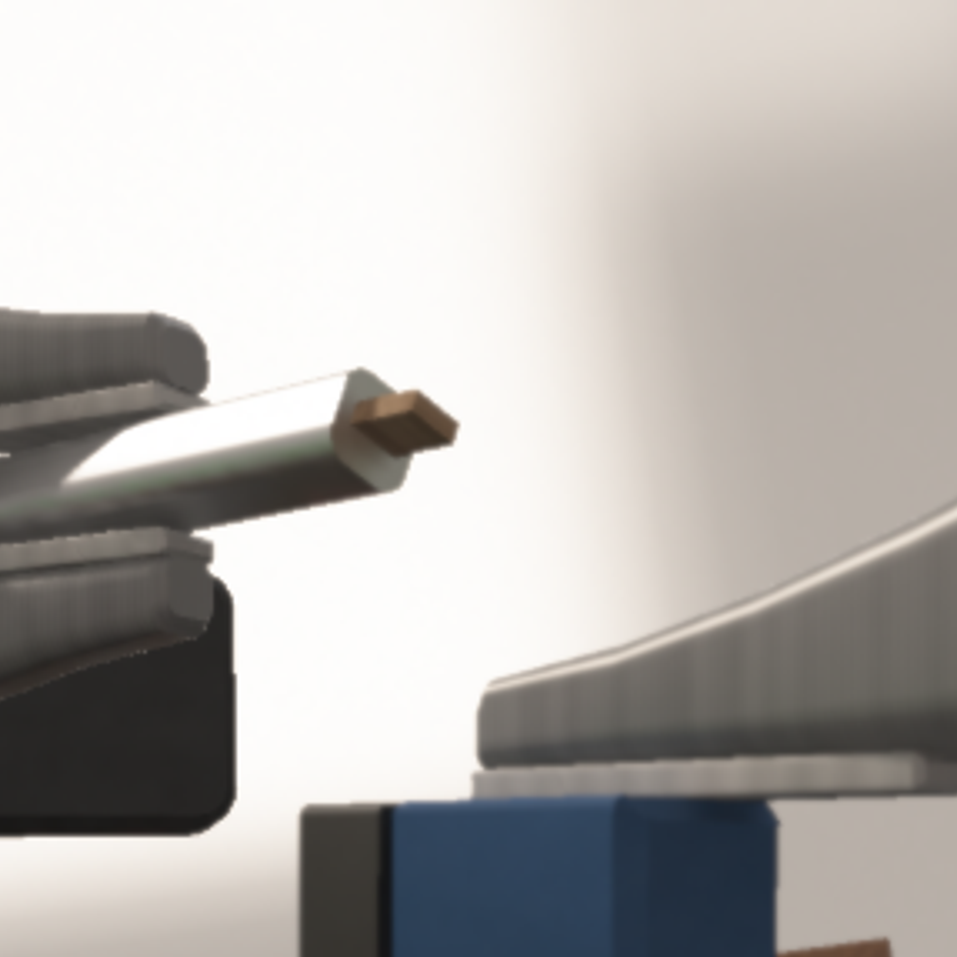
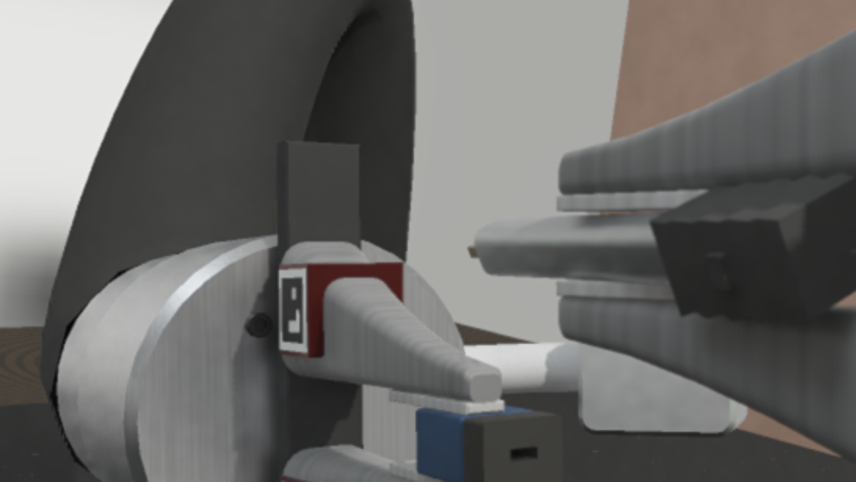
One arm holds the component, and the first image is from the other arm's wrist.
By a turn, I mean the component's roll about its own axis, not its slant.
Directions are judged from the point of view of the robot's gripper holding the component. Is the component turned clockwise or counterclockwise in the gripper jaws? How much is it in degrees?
counterclockwise, 23°

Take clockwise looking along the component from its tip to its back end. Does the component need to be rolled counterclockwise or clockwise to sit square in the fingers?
counterclockwise

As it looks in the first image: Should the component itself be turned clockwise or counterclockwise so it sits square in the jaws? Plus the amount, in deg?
counterclockwise, 23°
